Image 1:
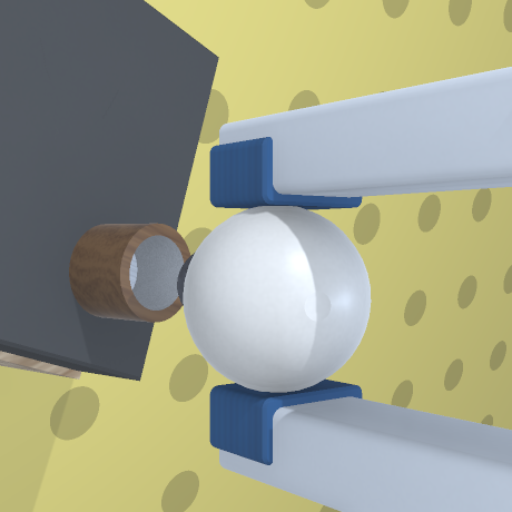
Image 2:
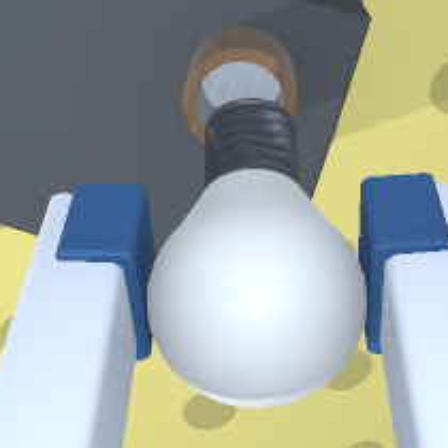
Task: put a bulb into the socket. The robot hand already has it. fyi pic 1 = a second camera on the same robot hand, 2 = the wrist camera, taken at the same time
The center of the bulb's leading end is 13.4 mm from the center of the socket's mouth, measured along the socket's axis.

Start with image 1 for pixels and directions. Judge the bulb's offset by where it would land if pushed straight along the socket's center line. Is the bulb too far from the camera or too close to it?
Too far from the camera, by 0.9 mm.
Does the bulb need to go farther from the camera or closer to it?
Closer to the camera, by 0.9 mm.
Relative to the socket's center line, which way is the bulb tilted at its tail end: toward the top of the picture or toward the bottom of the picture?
down
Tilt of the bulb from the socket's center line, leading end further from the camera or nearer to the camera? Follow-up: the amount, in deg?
28.6° further
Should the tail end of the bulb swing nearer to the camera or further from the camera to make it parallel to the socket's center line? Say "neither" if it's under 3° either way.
further
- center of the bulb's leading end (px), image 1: x=211, y=284
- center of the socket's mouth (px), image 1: x=158, y=272
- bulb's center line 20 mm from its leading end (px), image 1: x=250, y=292
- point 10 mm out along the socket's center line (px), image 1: x=195, y=274
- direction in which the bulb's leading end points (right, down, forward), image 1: [-0.40, -0.02, 0.92]
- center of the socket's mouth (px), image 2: x=240, y=103
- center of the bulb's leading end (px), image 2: x=249, y=126
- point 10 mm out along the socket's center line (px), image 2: x=239, y=123
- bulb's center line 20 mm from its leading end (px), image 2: x=254, y=233
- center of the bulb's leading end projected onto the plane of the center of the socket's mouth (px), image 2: x=250, y=98
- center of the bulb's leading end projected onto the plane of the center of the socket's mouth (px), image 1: x=160, y=281
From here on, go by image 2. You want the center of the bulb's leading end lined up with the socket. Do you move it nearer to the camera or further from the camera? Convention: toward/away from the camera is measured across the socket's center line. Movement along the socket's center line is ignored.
further
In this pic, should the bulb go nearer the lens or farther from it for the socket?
Farther
